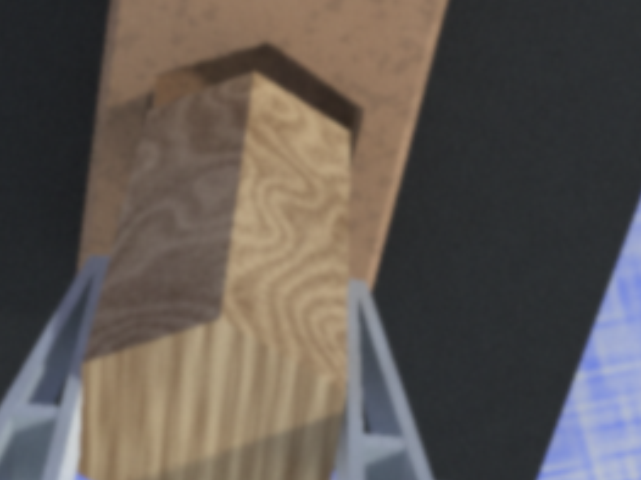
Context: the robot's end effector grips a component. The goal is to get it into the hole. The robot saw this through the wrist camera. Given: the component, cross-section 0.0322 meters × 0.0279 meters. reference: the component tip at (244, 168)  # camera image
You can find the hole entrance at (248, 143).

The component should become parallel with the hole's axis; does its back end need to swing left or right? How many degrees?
Right, 1.1°
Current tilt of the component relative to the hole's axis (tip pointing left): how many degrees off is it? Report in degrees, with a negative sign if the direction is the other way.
-1.1
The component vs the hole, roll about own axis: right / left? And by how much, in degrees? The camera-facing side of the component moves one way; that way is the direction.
Left, 3.8°
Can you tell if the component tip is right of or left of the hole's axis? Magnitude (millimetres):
Left, 0.3 mm
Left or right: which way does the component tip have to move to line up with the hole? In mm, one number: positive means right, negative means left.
0.3
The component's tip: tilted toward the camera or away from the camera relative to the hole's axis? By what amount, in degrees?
Away, 1.5°
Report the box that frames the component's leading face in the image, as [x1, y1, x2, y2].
[142, 76, 348, 255]
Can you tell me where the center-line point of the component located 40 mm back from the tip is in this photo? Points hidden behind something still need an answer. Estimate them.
(216, 376)
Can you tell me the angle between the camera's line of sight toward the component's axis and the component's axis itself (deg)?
35.9°
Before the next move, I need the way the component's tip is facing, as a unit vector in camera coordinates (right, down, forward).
[0.03, -0.44, 0.90]
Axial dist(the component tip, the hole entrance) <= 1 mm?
No
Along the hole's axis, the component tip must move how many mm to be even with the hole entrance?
6.0 mm
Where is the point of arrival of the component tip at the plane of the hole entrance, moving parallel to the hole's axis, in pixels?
(246, 143)
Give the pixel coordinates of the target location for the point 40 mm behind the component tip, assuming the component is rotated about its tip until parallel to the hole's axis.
(222, 384)
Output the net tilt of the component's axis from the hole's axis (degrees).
1.9°
